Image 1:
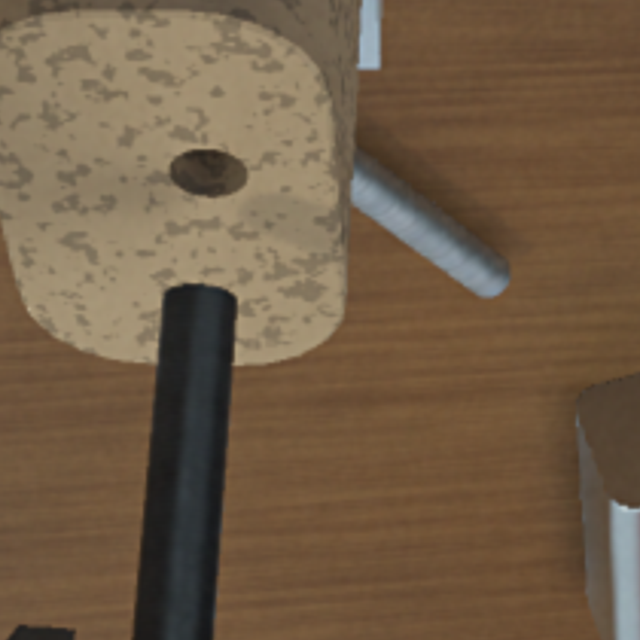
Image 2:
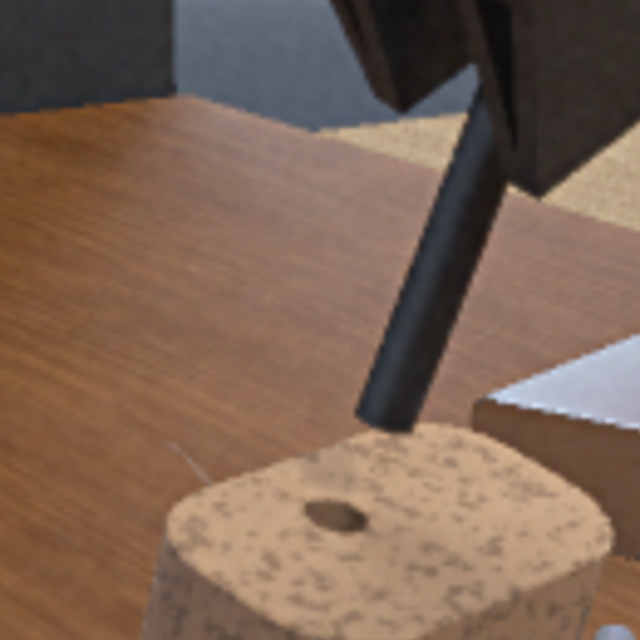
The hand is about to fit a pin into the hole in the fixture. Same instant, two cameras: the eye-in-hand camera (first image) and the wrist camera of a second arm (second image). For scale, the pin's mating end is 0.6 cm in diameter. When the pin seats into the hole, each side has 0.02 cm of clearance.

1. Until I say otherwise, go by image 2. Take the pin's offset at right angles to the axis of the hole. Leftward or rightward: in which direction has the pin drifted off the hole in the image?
Rightward
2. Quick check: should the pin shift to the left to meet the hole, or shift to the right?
It should shift to the left.
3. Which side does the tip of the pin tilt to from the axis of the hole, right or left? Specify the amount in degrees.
6° left
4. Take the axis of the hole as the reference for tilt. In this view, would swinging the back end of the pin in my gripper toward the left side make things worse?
No
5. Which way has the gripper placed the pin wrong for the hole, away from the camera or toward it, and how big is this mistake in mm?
Away from the camera, 3.0 mm.
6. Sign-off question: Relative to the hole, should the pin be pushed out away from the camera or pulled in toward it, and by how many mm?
In toward the camera, 3.0 mm
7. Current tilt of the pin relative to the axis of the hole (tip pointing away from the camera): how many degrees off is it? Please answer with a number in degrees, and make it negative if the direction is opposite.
-8
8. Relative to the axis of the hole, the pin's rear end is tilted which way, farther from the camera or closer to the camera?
farther
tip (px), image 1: x=200, y=299
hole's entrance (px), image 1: x=208, y=173
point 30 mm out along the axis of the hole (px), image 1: x=173, y=504
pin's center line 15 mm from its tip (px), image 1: x=185, y=480
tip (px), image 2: x=384, y=422
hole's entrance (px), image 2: x=335, y=515
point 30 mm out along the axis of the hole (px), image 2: x=406, y=239
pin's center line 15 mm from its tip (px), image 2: x=437, y=281
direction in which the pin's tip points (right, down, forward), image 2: [-0.33, 0.88, 0.33]
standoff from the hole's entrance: 9.7 mm
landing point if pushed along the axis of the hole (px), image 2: x=361, y=507
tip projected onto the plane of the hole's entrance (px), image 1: x=210, y=201
